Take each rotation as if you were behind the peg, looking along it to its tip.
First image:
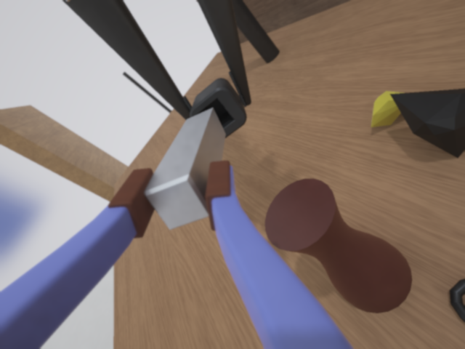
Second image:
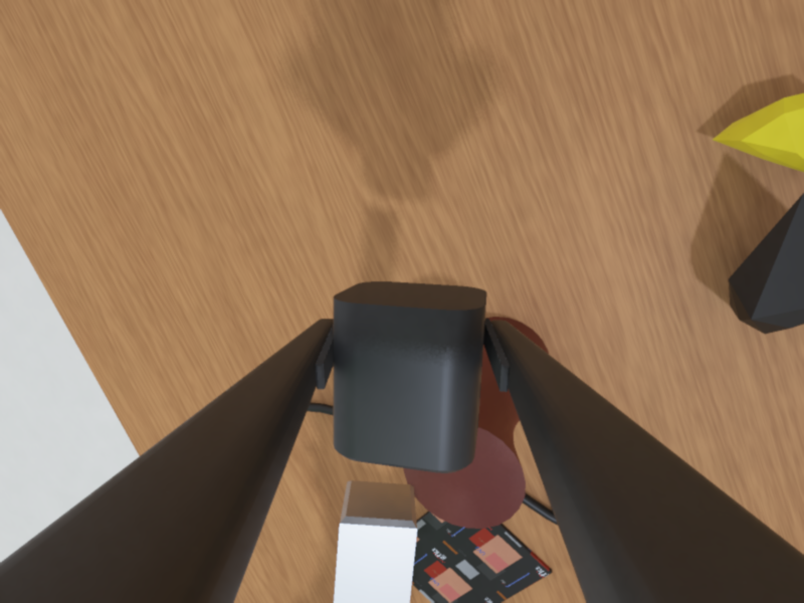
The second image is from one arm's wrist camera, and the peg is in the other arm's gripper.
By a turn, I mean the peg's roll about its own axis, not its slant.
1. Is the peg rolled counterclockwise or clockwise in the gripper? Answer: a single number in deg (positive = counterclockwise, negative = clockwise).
18
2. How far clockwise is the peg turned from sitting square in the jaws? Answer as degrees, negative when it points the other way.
-18
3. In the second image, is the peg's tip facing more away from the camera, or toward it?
toward
